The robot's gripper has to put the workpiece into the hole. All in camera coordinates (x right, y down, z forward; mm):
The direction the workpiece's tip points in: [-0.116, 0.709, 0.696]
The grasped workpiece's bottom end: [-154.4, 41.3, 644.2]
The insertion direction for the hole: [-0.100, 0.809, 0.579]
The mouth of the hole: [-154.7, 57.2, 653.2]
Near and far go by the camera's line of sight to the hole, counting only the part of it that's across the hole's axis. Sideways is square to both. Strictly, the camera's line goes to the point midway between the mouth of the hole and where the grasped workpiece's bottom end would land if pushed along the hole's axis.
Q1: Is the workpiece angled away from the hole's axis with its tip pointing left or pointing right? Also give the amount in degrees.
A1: right, 1°
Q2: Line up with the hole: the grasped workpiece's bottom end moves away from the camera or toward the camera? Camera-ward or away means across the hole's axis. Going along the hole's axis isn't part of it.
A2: toward
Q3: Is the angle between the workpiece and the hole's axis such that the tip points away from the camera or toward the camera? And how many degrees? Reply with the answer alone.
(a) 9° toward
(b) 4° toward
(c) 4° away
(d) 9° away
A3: d
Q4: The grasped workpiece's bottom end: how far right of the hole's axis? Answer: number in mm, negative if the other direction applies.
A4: -1.0
